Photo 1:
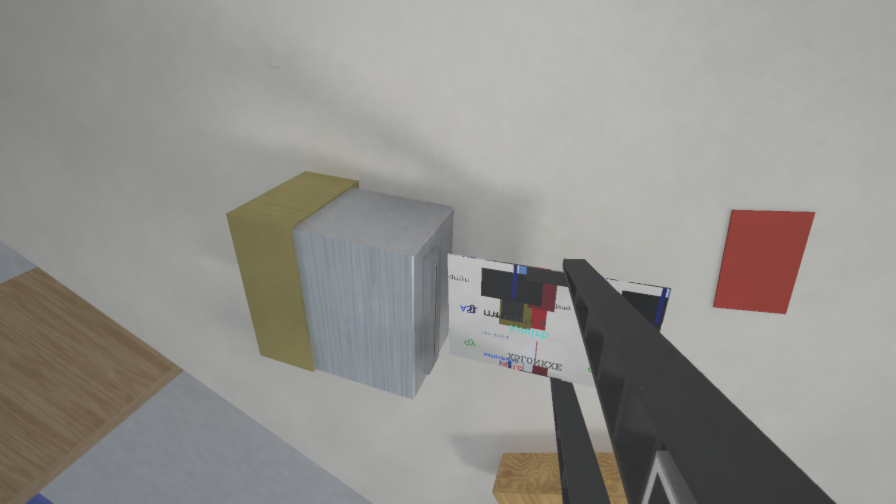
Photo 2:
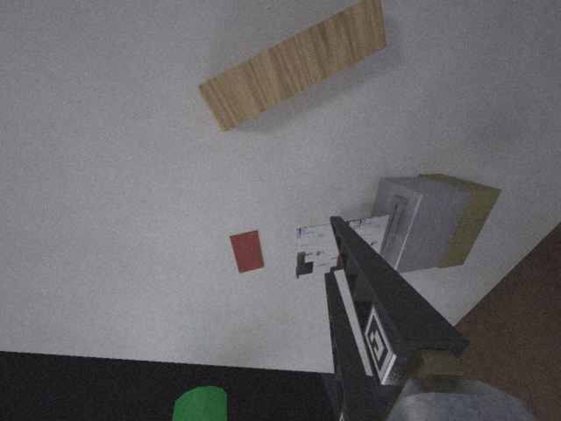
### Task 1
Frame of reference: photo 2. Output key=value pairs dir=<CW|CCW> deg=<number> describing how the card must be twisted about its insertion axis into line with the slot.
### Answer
dir=CCW deg=2
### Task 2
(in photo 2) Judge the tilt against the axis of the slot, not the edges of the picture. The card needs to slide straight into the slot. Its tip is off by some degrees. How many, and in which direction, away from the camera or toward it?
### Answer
2 degrees, toward the camera.
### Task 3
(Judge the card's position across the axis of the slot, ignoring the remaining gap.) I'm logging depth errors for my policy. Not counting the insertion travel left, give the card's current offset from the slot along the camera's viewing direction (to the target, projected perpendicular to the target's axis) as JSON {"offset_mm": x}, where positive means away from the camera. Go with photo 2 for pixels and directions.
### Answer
{"offset_mm": 3}
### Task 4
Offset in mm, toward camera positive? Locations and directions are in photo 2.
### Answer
-3 mm
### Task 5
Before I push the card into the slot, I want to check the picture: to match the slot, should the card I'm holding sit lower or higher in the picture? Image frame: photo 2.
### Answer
higher
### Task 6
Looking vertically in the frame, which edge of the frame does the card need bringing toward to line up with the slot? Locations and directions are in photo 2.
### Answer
The top edge
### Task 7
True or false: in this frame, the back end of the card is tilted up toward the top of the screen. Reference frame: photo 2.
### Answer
False
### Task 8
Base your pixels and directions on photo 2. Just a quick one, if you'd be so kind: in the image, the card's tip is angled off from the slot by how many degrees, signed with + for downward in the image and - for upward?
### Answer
-3°
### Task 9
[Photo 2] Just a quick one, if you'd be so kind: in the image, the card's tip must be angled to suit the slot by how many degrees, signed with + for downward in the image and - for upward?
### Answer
+3°
